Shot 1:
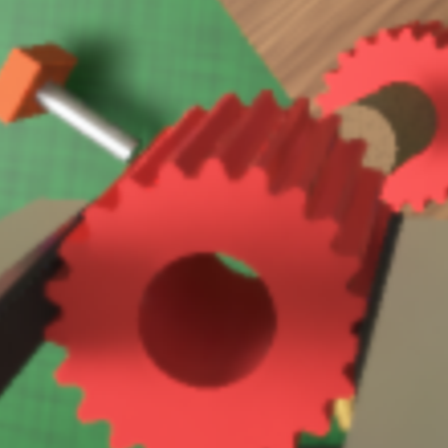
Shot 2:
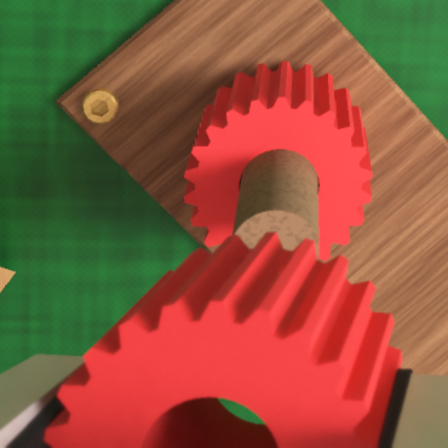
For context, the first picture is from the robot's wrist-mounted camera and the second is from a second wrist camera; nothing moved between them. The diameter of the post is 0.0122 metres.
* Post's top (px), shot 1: (354, 147)
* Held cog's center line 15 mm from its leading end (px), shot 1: (228, 281)
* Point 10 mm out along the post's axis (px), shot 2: (272, 283)

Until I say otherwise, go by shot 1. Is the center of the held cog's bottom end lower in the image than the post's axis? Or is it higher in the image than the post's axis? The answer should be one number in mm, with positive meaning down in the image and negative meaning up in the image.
+1.9

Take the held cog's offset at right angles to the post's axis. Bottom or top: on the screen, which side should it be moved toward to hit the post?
top

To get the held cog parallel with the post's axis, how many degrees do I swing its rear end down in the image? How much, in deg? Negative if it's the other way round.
-8
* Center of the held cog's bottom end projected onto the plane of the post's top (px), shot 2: (275, 239)

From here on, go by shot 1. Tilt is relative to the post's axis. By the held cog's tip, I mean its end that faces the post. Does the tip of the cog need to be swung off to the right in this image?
Yes.

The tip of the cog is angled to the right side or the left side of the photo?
It is angled to the left side.
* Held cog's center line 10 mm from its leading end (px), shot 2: (244, 405)
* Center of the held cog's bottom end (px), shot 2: (265, 367)
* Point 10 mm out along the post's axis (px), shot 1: (332, 161)
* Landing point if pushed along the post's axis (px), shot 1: (353, 161)
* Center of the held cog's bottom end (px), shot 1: (261, 221)
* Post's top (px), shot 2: (274, 251)

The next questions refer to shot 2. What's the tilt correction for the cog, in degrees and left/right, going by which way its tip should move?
11° left

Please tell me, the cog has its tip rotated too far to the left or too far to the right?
Too far to the right.
